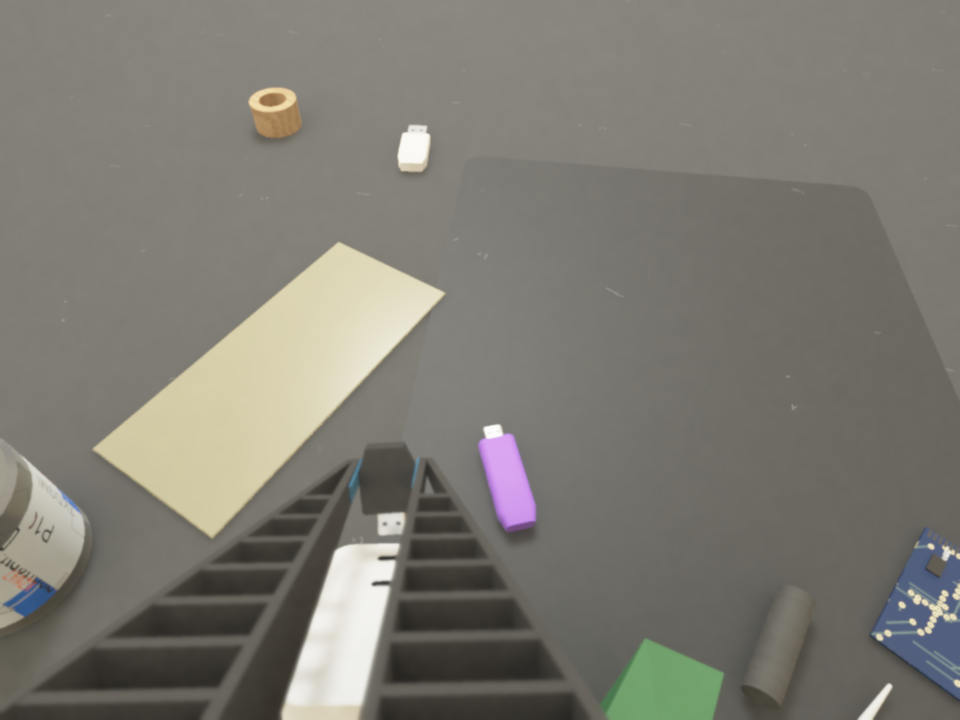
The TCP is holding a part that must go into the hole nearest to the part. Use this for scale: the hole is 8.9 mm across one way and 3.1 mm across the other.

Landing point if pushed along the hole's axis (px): (393, 553)
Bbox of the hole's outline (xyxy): [377, 555, 409, 561]
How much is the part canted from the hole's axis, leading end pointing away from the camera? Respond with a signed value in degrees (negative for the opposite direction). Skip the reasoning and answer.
0
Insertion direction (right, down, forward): [0.00, 0.98, 0.22]
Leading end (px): (393, 532)
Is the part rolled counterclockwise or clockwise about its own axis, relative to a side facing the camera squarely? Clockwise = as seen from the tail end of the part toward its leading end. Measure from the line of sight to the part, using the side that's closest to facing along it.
Clockwise
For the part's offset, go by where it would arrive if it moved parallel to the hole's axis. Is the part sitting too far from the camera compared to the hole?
Yes
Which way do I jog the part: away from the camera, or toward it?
toward
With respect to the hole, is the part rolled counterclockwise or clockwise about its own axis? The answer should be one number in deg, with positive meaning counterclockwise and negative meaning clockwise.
0
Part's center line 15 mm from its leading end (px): (388, 481)
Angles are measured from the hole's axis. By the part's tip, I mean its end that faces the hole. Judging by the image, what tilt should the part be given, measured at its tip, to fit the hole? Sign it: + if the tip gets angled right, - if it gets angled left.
-3°
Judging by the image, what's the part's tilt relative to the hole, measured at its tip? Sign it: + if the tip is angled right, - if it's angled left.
3°
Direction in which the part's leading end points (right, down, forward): [0.05, 0.97, 0.23]
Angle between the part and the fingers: 89 deg
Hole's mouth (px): (393, 558)
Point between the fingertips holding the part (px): (390, 465)
